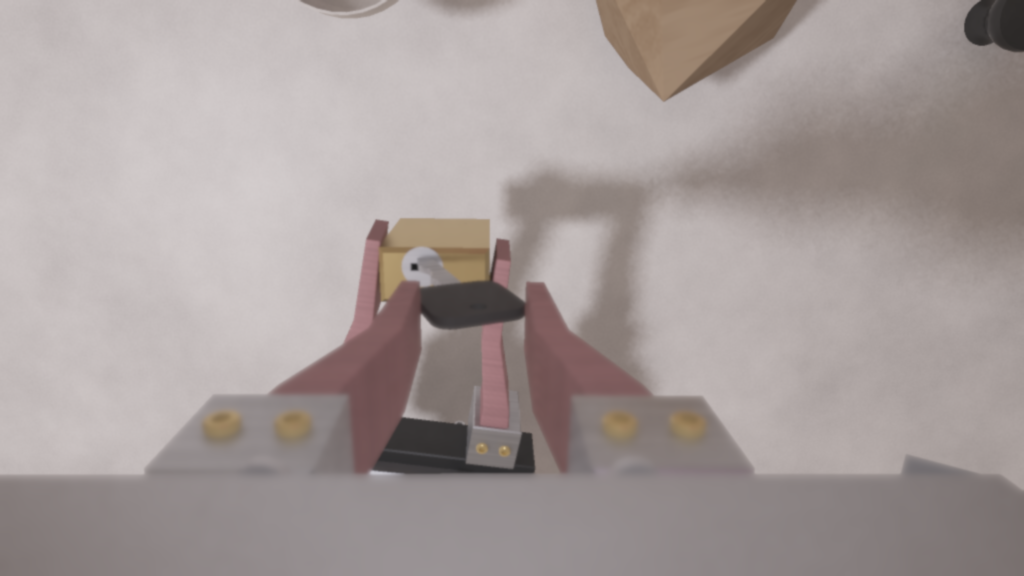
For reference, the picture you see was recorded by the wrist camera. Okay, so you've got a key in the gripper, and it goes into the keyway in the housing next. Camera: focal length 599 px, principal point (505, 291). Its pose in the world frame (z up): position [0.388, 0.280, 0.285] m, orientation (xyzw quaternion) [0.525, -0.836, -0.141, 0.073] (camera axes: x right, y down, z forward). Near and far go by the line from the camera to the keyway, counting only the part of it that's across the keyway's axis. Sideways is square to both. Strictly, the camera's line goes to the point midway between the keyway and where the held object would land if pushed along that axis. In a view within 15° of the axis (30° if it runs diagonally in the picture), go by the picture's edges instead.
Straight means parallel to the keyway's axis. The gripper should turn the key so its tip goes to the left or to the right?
So the tip goes to the right.

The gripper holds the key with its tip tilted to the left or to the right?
The tip is tilted to the left.

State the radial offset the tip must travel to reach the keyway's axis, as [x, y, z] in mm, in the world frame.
[-2.2, 0.6, 0.0]

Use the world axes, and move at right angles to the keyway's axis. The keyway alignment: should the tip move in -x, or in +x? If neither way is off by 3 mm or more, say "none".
none

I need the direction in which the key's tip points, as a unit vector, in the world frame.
[0.20, 0.38, -0.90]

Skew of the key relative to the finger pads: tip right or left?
left

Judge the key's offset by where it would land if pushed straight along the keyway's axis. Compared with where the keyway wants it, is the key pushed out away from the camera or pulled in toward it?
Pulled in

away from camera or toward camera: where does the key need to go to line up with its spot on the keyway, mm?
away from camera, 1.9 mm

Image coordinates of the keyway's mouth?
(422, 267)

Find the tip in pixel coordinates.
(420, 260)

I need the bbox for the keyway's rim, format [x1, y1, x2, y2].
[410, 262, 434, 271]

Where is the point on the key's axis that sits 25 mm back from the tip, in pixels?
(447, 285)

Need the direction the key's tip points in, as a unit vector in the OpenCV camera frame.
[-0.41, -0.30, 0.86]

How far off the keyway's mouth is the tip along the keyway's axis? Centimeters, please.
0.10 cm

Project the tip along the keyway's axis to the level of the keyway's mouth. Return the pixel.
(420, 259)

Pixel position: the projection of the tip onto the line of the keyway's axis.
(422, 267)
